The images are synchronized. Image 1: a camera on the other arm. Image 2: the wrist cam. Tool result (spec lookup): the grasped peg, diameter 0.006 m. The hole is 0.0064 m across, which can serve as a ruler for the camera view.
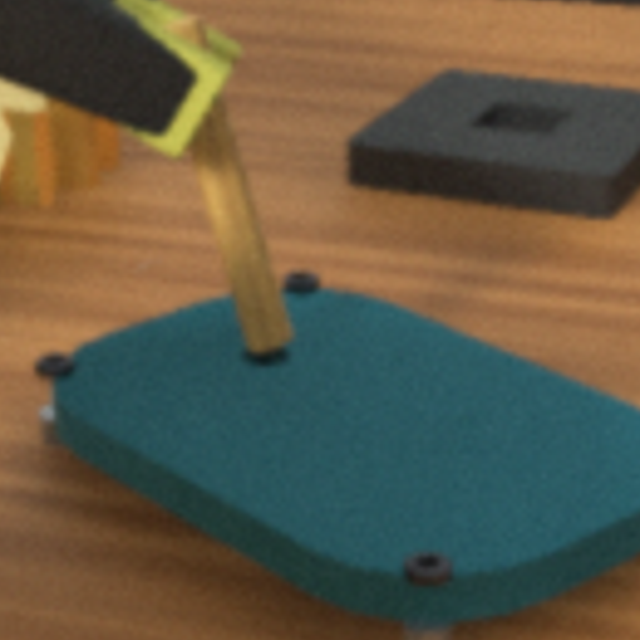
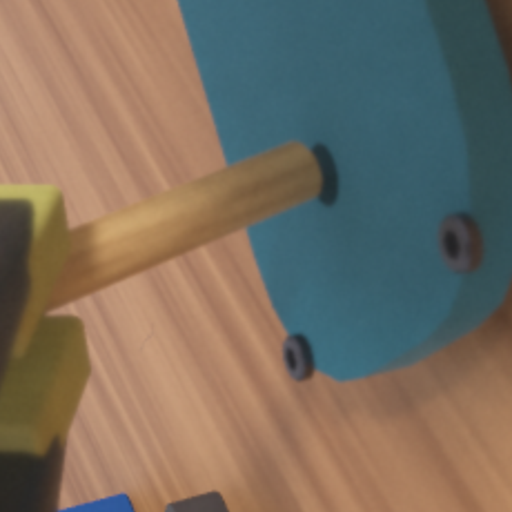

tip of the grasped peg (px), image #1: (270,342)
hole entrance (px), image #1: (266,355)
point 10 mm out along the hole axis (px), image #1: (263,283)
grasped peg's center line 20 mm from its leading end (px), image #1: (227,194)
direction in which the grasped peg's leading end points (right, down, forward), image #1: [0.26, 0.92, 0.29]
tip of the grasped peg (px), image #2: (301,170)
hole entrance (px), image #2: (323,175)
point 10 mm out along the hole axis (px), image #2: (230,191)
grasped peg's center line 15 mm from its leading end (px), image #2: (176,221)
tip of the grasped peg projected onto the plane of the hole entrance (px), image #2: (320,167)
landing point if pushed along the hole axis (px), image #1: (270,357)

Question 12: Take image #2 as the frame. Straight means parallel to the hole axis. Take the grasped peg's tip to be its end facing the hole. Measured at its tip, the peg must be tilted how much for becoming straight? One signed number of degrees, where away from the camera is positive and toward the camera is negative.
-10°

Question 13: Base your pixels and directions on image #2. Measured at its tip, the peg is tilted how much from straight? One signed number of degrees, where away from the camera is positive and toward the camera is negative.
+10°

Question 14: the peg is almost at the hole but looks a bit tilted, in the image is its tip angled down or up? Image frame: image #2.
its tip is angled up.

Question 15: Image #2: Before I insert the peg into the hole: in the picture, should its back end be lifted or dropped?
Lifted

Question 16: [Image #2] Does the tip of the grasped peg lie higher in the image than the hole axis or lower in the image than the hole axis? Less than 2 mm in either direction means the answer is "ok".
ok

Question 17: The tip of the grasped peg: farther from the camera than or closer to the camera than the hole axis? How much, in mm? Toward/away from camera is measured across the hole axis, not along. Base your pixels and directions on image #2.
0.3 mm farther

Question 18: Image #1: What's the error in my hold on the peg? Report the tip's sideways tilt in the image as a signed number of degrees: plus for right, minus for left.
13°

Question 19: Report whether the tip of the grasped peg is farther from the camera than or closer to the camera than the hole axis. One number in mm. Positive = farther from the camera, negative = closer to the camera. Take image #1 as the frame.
-0.7

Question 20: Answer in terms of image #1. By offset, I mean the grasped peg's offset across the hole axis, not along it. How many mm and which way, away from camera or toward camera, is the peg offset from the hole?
0.7 mm toward the camera.

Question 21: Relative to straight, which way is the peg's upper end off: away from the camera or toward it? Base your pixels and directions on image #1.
Its upper end is off away from the camera.

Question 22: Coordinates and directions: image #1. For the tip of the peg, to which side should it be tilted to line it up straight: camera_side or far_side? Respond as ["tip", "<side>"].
["tip", "far_side"]
